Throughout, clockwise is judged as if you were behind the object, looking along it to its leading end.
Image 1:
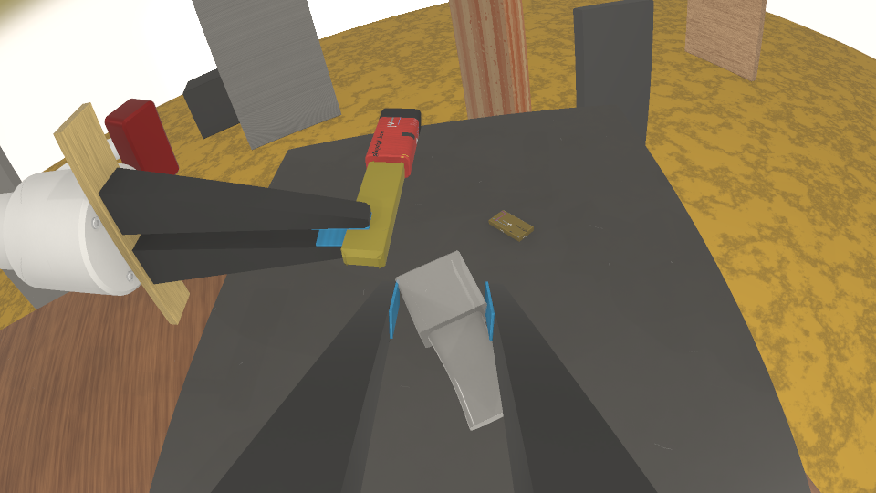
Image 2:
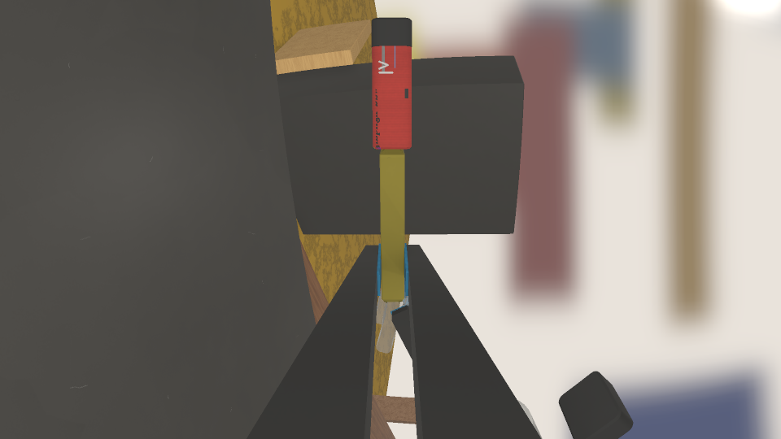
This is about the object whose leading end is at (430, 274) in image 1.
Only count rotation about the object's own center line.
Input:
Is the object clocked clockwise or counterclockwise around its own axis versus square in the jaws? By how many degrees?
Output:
Counterclockwise, 8.6°

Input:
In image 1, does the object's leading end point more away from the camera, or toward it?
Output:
Away

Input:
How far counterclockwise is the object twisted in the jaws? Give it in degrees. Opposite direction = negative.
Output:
8.6
